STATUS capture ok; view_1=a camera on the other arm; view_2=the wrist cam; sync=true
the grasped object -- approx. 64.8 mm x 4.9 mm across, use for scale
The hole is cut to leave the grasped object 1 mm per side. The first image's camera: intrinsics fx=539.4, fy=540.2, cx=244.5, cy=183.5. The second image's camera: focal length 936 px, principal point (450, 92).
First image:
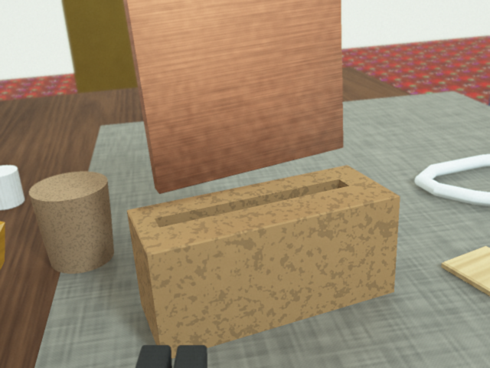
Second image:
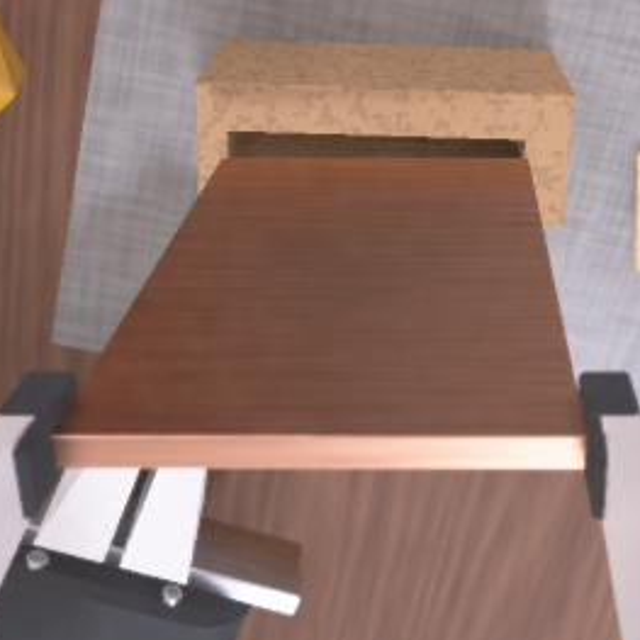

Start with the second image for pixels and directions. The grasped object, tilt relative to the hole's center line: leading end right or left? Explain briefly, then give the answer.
Leading end at (375, 167)
50 mm back along its center line: (352, 287)
If it were straight, that would be at (363, 287)
The difference has a component of 10.9 px left
At about 6.2 px/mm, that's 10.9 / 6.2 = 1.8 mm
Its rear end leans asin(1.8 / 50) = 2° that way, so its leading end points right
Final answer: Right

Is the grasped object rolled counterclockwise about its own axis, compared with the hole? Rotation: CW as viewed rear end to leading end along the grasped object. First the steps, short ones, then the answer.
Across its leading end, its midline runs from (223, 167) to (527, 167)
Matched to the hole, that would run from (222, 161) to (527, 174)
So it's rolled about 3° counterclockwise
Final answer: Yes
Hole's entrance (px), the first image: (256, 201)
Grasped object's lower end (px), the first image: (254, 167)
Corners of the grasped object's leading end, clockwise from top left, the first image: (154, 188), (335, 144), (343, 147), (159, 194)
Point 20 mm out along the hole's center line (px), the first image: (253, 143)
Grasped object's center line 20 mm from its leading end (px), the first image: (248, 107)
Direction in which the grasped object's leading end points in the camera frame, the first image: [0.09, 0.91, 0.40]
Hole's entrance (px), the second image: (377, 149)
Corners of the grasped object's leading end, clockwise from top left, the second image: (222, 157), (528, 157), (527, 178), (224, 178)
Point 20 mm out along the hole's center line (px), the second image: (373, 185)
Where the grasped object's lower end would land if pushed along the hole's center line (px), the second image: (377, 147)
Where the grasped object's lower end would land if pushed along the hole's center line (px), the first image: (255, 200)

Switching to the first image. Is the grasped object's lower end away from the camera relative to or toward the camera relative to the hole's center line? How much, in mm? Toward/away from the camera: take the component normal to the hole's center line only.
0.5 mm away
